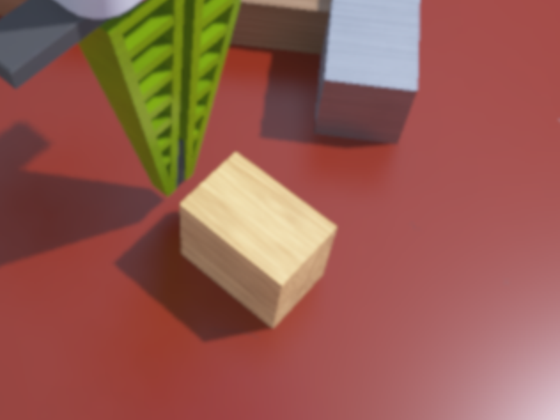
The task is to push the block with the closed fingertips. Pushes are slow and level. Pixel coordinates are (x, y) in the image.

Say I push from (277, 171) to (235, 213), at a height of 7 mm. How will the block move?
It slides, and turns counterclockwise by about 30° (seen from above).
